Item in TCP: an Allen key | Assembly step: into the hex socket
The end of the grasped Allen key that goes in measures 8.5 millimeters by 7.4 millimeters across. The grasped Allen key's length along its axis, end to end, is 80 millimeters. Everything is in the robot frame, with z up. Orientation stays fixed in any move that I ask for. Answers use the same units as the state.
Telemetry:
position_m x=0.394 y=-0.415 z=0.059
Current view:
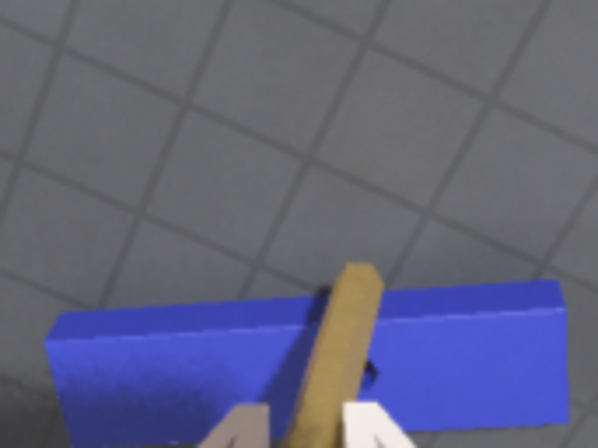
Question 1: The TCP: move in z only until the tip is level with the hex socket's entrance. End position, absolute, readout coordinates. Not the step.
x=0.394 y=-0.415 z=0.052
